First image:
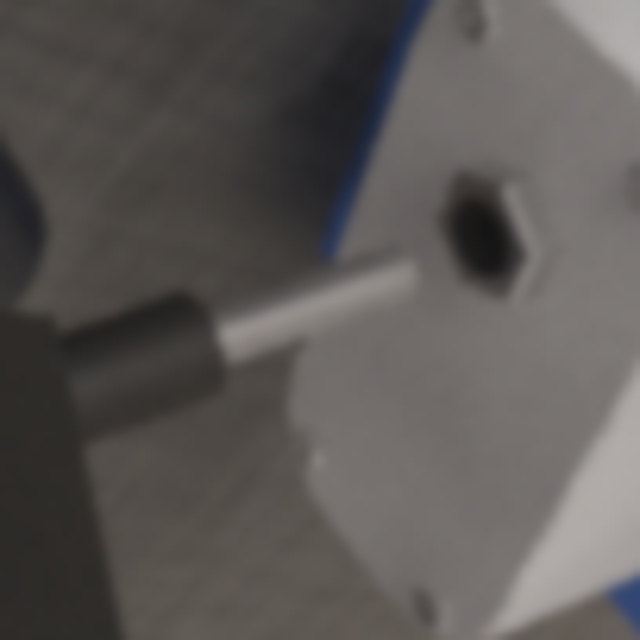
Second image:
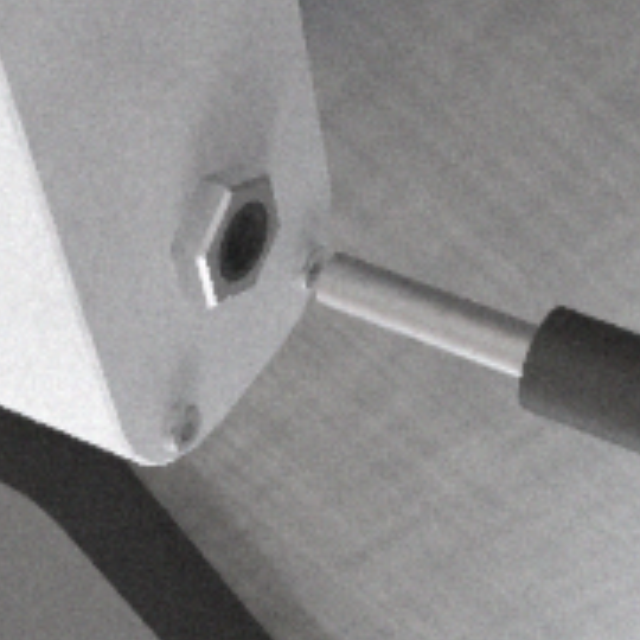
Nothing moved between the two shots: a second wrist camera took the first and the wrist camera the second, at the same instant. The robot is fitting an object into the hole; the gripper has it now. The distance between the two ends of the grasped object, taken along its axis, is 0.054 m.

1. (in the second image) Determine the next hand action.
It's lined up and straight, so guide it straight in.

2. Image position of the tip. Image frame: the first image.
[405, 269]

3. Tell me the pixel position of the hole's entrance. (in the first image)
[481, 238]

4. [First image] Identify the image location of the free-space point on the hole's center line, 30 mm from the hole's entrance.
[132, 367]

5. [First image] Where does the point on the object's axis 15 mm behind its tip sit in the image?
[230, 332]

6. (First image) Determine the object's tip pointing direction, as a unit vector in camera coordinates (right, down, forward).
[0.90, -0.30, 0.31]

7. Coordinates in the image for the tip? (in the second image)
[324, 275]

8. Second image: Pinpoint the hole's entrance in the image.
[243, 241]

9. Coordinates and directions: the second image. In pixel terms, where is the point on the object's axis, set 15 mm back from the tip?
[506, 343]

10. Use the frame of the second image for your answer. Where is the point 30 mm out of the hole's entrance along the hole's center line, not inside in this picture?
[608, 379]

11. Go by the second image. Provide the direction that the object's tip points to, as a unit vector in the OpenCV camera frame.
[-0.90, -0.33, 0.27]

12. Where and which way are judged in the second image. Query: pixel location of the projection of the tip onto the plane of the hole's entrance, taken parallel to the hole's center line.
[241, 244]

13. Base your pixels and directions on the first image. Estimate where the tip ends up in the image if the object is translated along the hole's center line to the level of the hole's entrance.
[483, 240]
